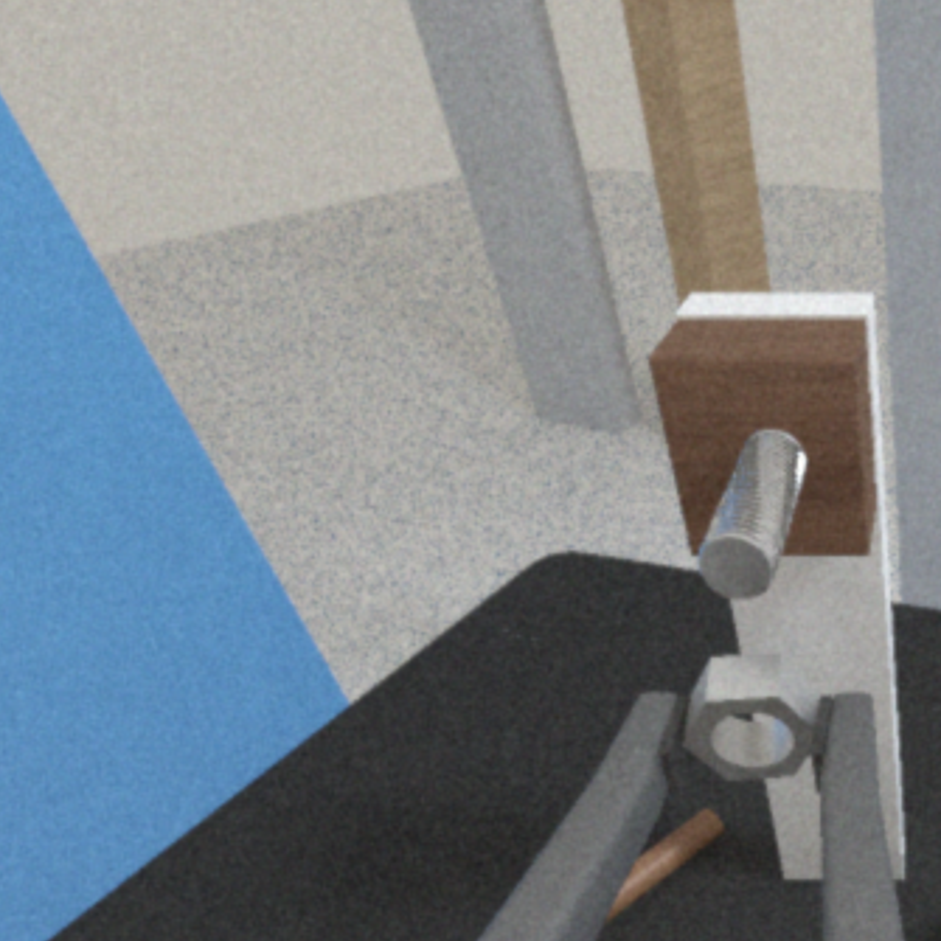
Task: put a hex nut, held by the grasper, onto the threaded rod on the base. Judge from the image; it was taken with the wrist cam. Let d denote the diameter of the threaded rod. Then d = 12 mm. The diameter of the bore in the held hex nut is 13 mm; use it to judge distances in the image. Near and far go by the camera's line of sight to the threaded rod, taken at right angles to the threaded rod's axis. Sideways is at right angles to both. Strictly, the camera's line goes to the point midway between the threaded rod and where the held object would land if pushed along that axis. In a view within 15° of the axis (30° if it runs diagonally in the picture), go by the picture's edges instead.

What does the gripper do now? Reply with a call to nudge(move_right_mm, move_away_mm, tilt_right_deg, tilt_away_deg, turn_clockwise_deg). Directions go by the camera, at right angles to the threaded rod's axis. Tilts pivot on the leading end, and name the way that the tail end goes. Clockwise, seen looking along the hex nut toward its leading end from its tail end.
nudge(-8.8, -21.6, -8, -4, 0)
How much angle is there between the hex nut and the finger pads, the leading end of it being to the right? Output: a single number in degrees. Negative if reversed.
-6
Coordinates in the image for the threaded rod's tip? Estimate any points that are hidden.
[735, 569]
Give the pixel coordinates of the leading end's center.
[755, 696]
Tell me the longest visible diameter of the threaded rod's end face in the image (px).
78 px
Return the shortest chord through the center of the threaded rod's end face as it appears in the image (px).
63 px
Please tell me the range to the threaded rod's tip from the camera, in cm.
14.4 cm
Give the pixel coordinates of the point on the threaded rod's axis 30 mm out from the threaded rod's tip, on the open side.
[692, 688]
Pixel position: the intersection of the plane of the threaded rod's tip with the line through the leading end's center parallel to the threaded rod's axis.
[757, 689]
